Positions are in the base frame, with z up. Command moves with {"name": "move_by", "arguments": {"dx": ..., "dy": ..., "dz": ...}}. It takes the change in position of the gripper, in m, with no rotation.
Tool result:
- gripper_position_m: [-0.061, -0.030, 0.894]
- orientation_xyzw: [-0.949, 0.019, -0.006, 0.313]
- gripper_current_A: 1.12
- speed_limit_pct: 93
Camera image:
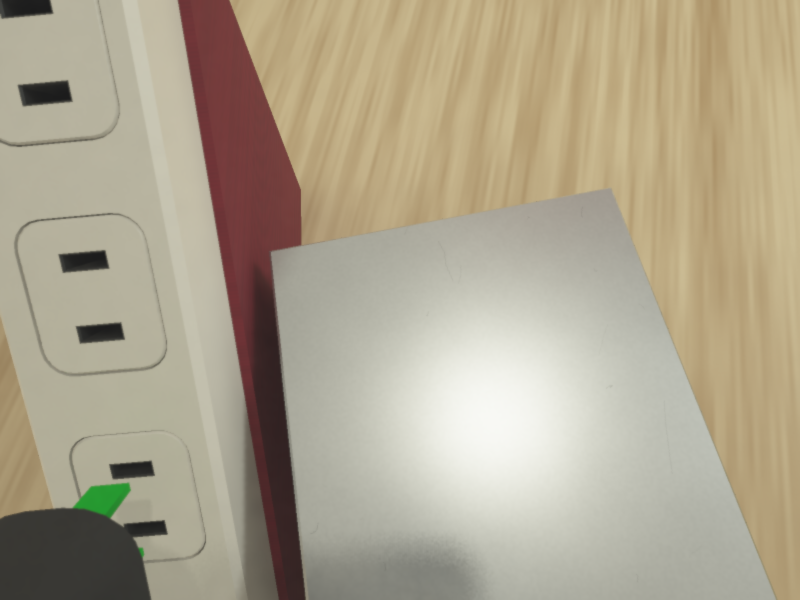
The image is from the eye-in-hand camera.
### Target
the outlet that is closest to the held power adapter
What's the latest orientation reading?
[-0.949, 0.019, -0.006, 0.313]
